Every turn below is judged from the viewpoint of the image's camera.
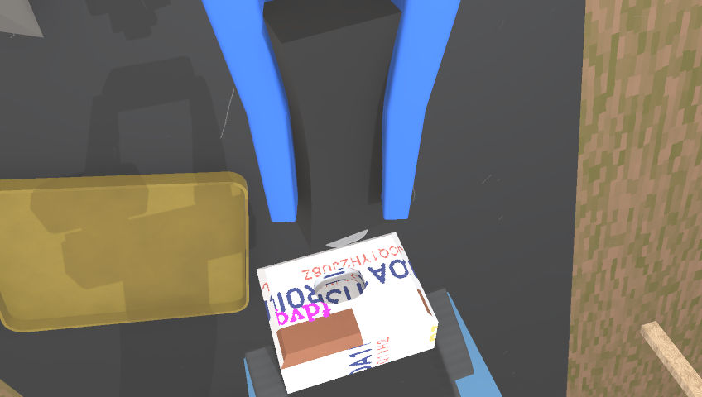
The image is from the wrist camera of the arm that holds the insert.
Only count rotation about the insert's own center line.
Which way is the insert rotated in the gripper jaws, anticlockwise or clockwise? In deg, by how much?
23° anticlockwise
